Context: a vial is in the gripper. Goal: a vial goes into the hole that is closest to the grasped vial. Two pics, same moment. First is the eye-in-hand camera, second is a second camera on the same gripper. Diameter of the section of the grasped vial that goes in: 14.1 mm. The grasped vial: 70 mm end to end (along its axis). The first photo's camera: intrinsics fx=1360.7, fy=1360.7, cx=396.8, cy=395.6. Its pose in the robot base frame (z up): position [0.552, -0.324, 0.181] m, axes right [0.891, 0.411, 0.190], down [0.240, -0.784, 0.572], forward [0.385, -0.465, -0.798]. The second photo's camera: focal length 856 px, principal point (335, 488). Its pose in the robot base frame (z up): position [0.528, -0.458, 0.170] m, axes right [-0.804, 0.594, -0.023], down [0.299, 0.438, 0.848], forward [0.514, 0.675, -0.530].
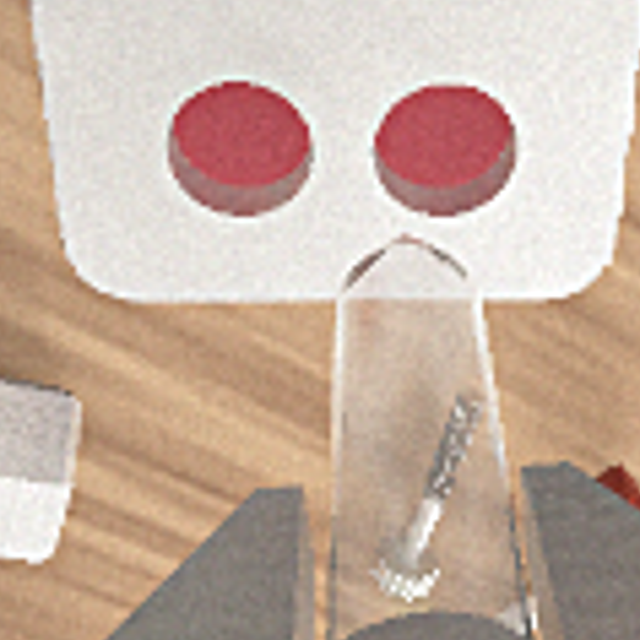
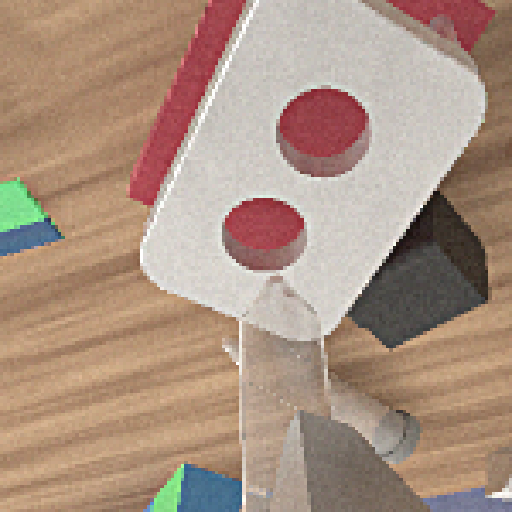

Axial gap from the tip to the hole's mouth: 22 mm
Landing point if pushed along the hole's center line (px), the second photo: (275, 212)
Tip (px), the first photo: (404, 249)
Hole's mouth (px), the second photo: (264, 236)
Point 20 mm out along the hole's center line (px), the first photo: (458, 234)
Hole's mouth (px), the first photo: (445, 152)
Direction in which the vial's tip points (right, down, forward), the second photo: [-0.09, -0.77, 0.63]
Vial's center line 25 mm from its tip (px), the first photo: (412, 379)
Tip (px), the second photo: (276, 283)
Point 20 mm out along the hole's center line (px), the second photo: (264, 299)
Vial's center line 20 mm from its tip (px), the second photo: (282, 359)
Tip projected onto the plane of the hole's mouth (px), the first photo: (396, 156)

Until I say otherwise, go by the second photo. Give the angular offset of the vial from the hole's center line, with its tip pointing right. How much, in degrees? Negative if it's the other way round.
-2

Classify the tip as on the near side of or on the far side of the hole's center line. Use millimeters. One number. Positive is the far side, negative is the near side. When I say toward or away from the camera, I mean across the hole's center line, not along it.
-5

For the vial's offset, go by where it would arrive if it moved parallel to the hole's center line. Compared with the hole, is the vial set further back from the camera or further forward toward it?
Further forward
